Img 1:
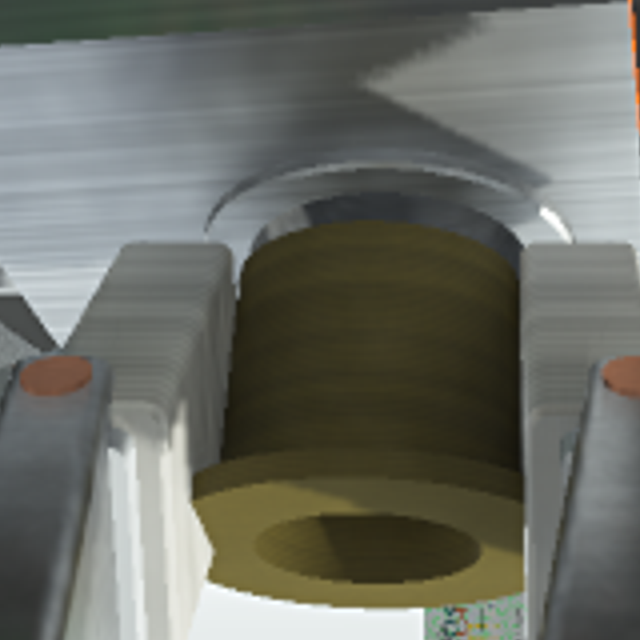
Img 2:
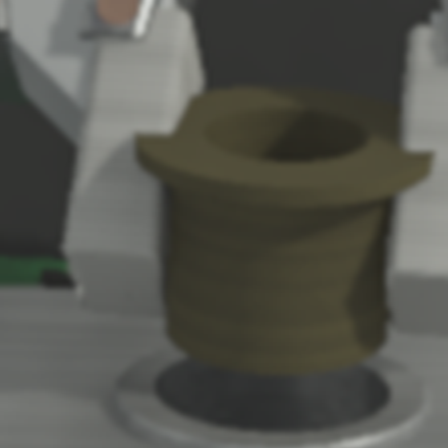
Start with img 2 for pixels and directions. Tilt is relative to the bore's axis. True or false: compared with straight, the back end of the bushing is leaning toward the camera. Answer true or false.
true
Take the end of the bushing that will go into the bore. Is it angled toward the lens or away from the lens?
Away from the lens
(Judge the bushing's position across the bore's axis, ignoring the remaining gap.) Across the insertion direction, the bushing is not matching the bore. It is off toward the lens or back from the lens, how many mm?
Back from the lens, 4.7 mm.
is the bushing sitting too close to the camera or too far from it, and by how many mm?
too far from the camera, 4.7 mm
